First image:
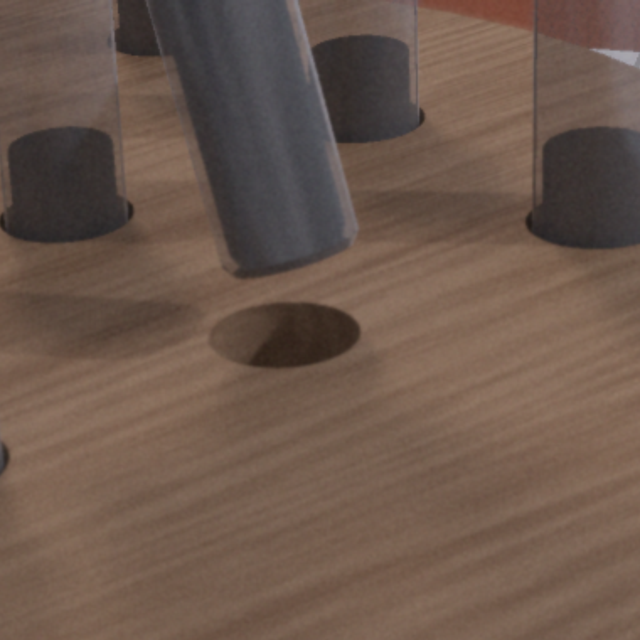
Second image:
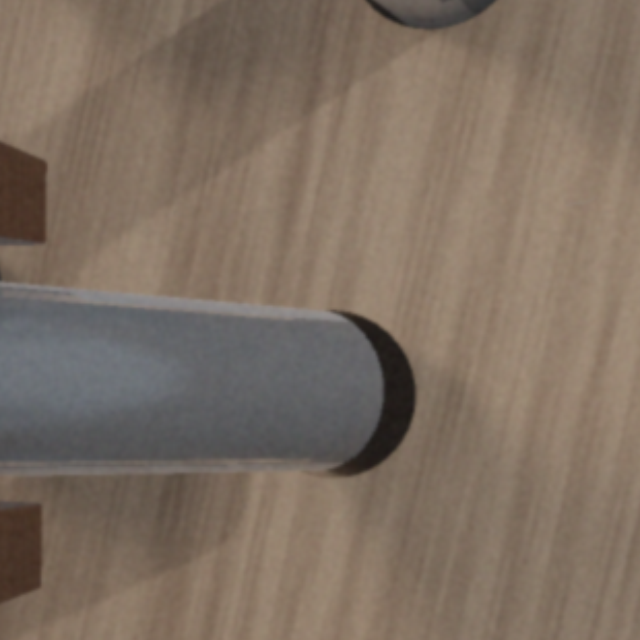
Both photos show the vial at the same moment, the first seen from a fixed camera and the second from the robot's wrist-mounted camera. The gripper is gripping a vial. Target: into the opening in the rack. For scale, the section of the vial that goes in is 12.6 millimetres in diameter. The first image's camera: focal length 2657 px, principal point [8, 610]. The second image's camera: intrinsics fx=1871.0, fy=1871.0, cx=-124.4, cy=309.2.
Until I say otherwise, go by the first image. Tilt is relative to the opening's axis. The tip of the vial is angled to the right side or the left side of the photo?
It is angled to the right side.
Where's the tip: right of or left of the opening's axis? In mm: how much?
1 mm right
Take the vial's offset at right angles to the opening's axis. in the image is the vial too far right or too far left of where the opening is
too far right
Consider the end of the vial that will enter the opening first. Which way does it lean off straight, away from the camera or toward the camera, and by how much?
Toward the camera, 13°
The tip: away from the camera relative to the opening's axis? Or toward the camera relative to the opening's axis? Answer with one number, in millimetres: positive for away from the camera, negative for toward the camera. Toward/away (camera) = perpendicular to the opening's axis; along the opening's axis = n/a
-1
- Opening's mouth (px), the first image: [284, 334]
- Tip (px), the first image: [292, 257]
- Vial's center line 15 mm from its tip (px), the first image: [248, 96]
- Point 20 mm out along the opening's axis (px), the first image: [275, 128]
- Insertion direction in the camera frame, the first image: [0.09, 0.85, 0.52]
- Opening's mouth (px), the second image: [330, 394]
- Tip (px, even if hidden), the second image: [319, 390]
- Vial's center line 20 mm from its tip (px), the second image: [162, 384]
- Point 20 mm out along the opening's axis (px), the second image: [260, 395]
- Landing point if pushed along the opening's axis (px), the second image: [344, 390]
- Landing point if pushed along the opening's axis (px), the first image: [296, 336]
